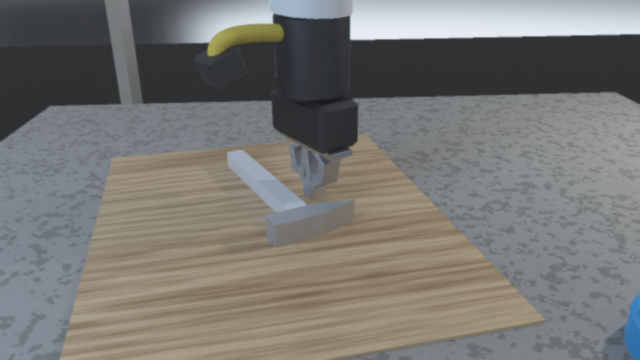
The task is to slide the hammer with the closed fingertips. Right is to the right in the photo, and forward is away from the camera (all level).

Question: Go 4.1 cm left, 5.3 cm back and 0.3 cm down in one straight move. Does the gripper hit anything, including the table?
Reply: Yes.
